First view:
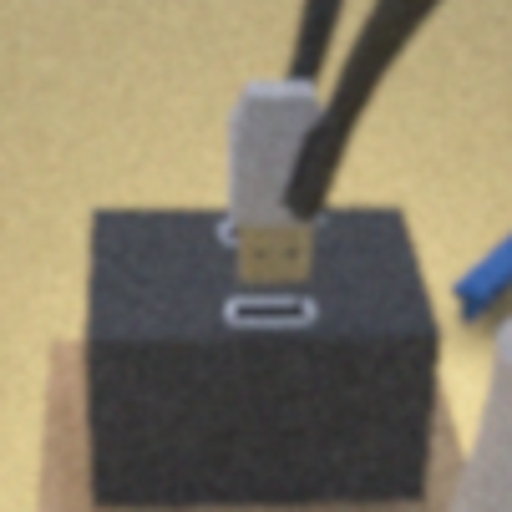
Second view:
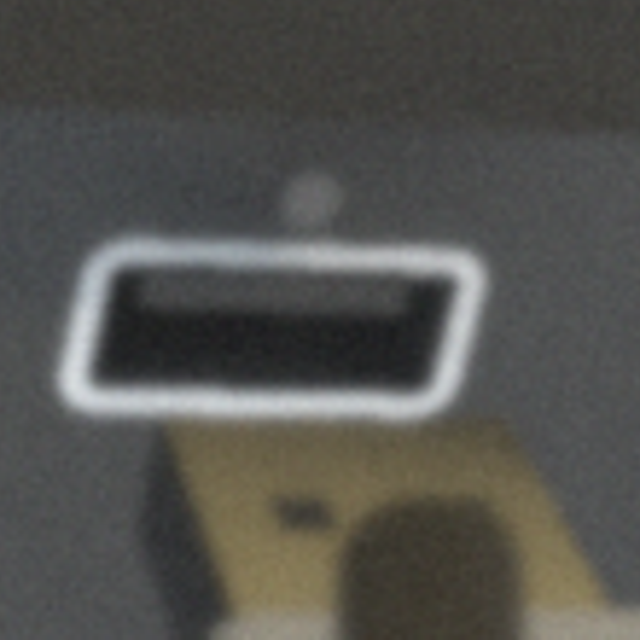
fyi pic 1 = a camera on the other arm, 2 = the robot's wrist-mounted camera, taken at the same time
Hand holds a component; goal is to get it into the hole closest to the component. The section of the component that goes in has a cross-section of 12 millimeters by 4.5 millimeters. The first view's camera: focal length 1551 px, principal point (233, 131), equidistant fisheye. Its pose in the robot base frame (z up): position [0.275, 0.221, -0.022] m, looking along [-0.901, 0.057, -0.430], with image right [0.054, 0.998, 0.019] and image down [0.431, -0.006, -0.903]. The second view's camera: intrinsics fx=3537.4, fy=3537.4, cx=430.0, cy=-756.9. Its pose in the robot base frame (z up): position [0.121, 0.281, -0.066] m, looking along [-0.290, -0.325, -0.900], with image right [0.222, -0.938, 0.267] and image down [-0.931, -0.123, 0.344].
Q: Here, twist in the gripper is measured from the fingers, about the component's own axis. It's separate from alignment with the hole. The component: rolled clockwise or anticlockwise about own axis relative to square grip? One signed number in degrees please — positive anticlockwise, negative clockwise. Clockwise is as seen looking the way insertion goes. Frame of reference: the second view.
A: -12.0
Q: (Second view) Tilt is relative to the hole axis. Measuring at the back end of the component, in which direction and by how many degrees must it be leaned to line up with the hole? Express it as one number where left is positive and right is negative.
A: +2.7°
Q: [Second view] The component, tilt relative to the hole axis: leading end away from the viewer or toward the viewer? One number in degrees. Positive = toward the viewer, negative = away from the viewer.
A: -4.0
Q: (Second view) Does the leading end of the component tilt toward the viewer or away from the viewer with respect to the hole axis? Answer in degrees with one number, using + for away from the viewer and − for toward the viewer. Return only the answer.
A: 4.0
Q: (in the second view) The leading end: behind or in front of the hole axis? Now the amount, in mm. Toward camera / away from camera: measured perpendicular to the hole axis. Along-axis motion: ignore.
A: 0 mm
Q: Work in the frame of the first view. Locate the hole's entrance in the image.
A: (270, 311)
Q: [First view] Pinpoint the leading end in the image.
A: (273, 274)
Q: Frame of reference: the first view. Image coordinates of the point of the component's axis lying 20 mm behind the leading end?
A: (276, 173)
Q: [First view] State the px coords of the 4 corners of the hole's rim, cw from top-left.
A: (232, 304), (306, 302), (309, 319), (234, 320)
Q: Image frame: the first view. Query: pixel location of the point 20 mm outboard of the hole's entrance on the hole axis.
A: (274, 209)
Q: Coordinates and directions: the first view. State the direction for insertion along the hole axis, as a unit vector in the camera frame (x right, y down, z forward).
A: [-0.02, 0.90, 0.43]
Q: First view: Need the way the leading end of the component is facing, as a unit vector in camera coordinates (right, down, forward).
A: [-0.02, 0.86, 0.50]
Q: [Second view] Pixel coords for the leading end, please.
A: (322, 471)
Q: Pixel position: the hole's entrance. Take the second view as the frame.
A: (274, 329)
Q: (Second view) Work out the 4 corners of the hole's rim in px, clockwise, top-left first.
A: (109, 259), (465, 270), (432, 397), (79, 390)
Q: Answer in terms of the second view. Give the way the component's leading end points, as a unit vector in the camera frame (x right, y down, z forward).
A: [-0.29, -0.27, 0.92]
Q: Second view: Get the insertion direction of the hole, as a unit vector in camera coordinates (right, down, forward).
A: [-0.27, -0.34, 0.90]
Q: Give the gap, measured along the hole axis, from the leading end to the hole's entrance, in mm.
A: 8
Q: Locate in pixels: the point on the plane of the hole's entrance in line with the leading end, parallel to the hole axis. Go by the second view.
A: (269, 326)
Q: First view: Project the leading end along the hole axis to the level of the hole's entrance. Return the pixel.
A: (271, 311)
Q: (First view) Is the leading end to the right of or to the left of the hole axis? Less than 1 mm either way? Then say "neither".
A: neither
